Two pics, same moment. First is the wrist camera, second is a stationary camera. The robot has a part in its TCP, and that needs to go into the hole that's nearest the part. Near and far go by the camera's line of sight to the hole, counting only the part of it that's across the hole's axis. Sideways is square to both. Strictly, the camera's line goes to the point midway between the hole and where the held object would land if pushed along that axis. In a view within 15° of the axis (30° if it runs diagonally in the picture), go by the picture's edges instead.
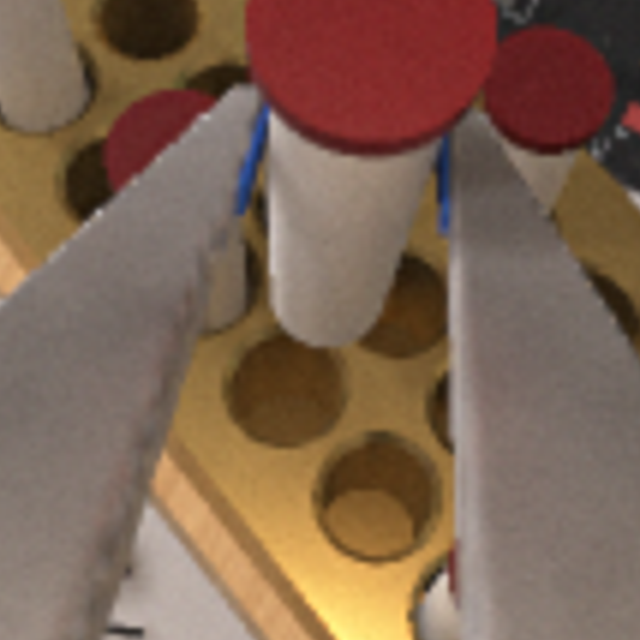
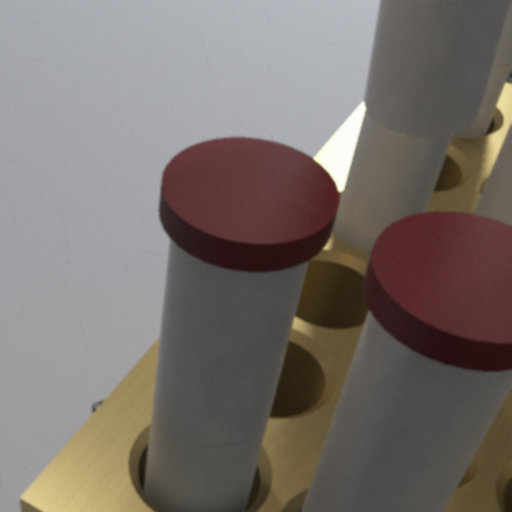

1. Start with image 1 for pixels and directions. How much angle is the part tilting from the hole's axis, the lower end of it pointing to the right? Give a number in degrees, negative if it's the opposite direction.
-1

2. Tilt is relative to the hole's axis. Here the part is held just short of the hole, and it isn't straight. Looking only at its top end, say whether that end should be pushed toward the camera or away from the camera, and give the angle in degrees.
Away from the camera, 6°

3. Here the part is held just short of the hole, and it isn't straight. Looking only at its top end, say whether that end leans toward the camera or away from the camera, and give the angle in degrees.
Toward the camera, 6°

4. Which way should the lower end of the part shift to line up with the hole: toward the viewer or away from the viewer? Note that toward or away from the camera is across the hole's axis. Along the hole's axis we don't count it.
toward

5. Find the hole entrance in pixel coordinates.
(286, 384)

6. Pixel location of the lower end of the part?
(327, 292)

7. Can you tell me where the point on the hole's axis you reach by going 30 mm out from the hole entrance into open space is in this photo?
(286, 344)

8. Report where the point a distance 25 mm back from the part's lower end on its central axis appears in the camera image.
(333, 259)

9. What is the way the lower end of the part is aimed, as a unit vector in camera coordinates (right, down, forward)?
[-0.13, 0.31, 0.94]

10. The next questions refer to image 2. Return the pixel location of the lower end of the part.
(420, 107)

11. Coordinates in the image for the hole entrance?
(329, 287)

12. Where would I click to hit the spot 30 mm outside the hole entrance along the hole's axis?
(358, 184)

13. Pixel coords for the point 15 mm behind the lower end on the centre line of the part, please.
(435, 36)

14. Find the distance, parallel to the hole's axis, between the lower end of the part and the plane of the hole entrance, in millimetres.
52.8 mm

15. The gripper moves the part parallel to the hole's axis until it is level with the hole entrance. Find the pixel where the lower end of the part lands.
(356, 306)

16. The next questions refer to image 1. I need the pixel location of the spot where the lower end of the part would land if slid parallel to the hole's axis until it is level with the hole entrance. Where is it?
(322, 371)

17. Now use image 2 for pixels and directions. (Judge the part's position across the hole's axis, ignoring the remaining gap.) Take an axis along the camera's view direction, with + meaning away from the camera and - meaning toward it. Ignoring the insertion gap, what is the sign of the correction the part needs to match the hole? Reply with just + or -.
+

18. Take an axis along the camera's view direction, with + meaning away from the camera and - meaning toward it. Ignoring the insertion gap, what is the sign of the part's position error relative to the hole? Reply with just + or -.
-
